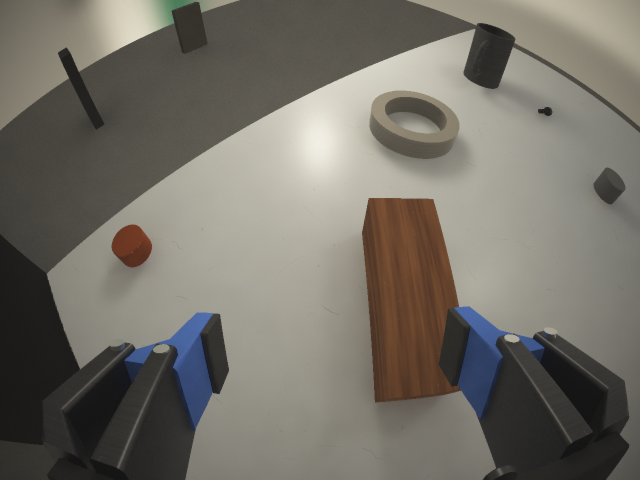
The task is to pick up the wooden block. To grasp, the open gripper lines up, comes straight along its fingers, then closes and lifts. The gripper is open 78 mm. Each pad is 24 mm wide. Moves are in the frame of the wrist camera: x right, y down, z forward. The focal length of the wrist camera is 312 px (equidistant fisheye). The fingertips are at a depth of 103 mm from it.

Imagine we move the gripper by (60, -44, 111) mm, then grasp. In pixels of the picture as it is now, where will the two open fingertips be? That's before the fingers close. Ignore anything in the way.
(358, 229) and (461, 228)

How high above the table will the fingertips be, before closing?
51 mm

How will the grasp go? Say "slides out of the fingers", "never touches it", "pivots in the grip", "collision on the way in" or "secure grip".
secure grip

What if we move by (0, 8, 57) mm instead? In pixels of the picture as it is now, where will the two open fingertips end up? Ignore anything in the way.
(256, 323) and (402, 320)

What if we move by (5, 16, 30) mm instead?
(256, 356) and (426, 350)
